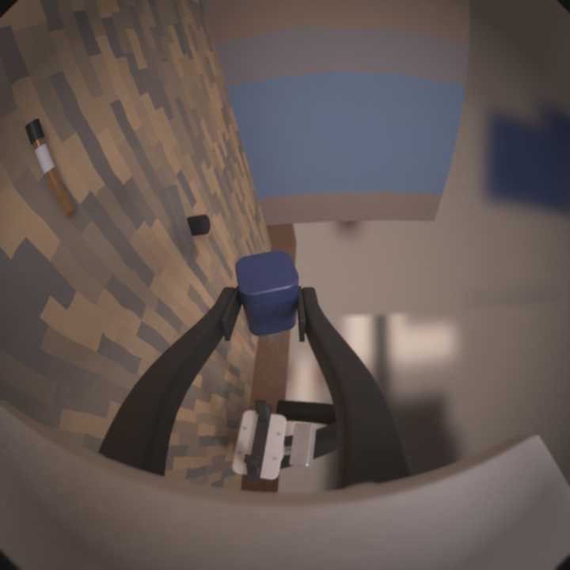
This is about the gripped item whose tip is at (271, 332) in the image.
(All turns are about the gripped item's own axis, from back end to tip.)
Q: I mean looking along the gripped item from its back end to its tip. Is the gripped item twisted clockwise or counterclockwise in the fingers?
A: Counterclockwise

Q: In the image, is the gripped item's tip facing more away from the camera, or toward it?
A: Away
